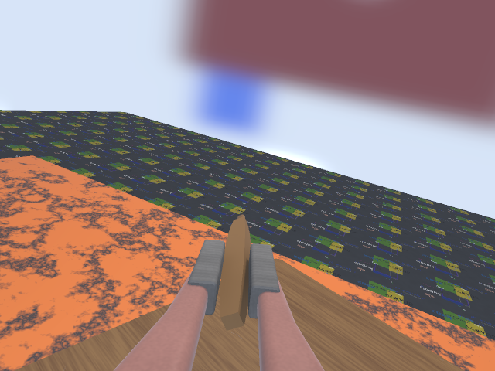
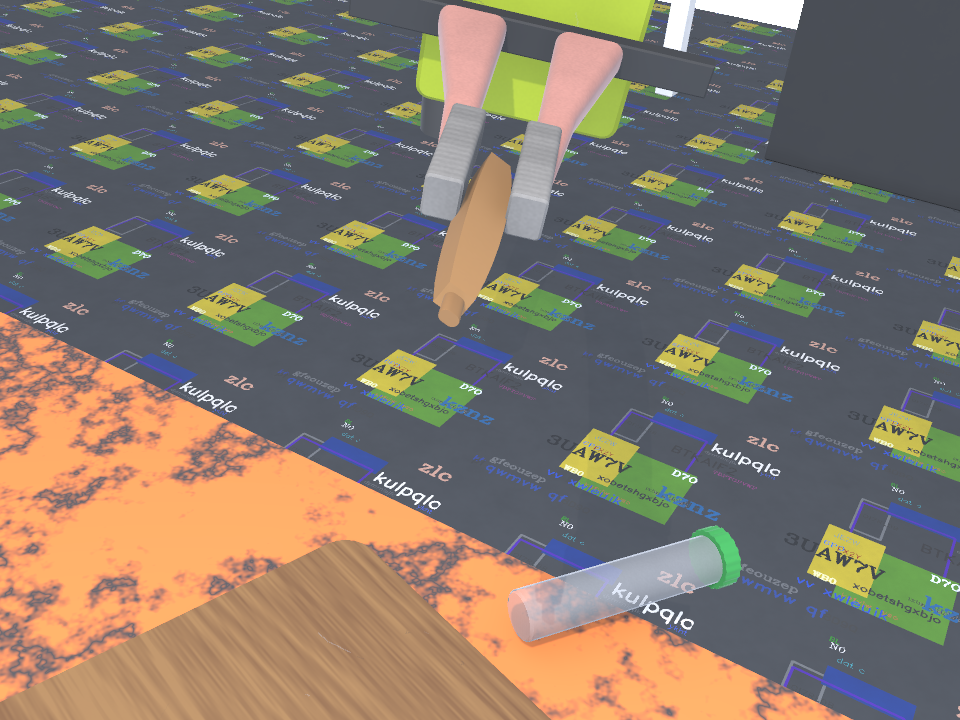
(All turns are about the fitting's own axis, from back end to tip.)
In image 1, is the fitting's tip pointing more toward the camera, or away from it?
Away
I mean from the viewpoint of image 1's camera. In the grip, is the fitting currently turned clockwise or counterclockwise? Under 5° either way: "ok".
Counterclockwise
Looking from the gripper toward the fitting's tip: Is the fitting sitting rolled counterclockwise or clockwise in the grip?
Counterclockwise
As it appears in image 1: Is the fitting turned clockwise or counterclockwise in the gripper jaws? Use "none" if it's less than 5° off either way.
Counterclockwise
